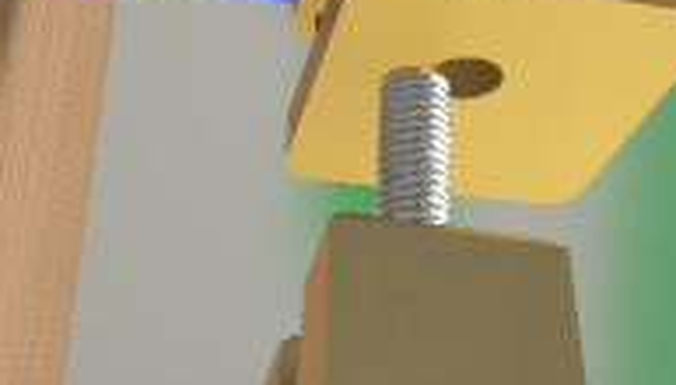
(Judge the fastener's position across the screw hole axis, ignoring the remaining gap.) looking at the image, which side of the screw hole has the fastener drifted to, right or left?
left
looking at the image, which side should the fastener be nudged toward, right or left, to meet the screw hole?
right
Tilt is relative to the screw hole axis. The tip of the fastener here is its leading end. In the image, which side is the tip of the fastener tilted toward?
Right
